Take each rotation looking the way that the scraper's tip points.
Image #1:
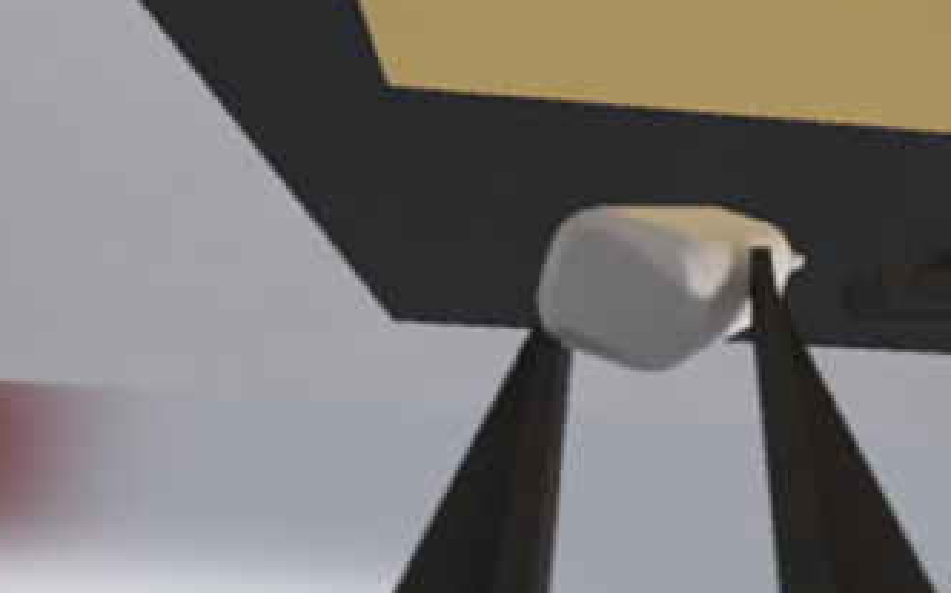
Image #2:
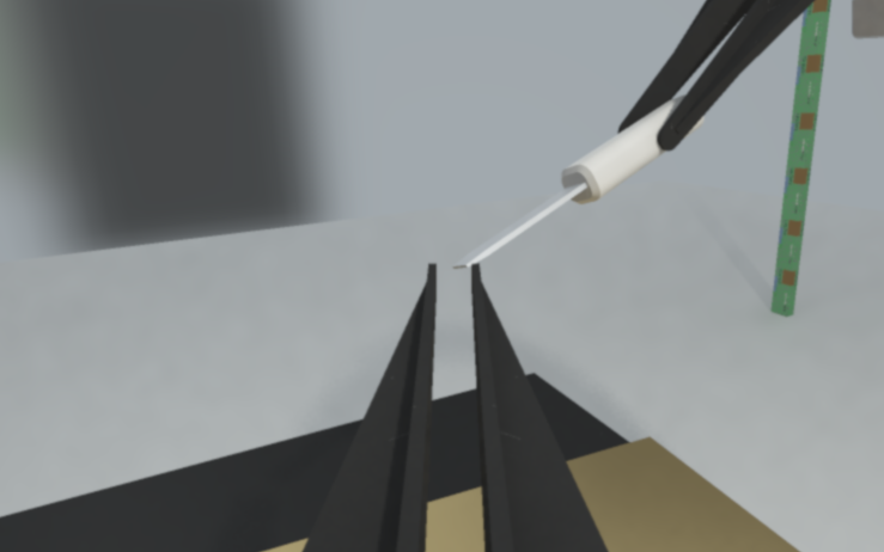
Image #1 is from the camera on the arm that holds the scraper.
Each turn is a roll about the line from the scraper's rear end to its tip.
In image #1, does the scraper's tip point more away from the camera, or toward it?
away
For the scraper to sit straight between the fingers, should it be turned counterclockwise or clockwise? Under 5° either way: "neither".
counterclockwise
